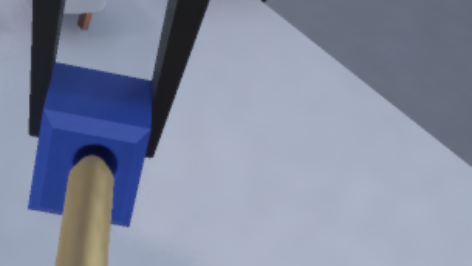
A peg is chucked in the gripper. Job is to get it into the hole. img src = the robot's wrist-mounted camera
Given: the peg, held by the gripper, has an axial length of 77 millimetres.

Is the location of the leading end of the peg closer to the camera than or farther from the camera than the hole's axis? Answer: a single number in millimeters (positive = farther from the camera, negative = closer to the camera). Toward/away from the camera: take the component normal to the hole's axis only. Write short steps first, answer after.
Tip at (92, 168), hole at (94, 166)
Gap along the axis ≈ 8.9 mm
Pushed straight in, it lands at (95, 146)
Its miss has a component of 19.3 px closer to the camera
Scale that way ≈ 4.75 px/mm
Offset = 19.3 / 4.75 = 4.1 mm
Answer: -4.1
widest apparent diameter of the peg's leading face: 28 px
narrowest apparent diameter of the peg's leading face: 25 px
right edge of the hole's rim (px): (117, 169)
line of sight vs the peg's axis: 27°
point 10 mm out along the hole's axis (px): (91, 190)
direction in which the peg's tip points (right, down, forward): [0.01, -0.53, 0.85]
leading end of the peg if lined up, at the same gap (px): (92, 188)
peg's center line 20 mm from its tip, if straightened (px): (84, 223)
